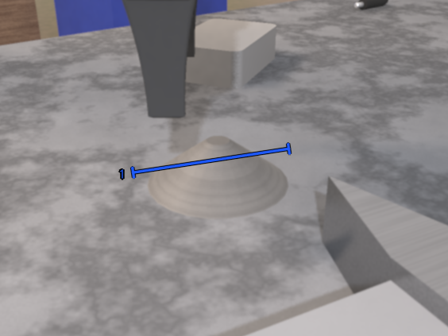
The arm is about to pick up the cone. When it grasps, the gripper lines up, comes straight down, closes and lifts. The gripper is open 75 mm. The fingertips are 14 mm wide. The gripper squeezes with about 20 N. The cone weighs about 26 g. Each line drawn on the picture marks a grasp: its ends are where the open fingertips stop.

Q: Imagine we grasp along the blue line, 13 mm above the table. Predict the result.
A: It slips out of the fingers as they lift.
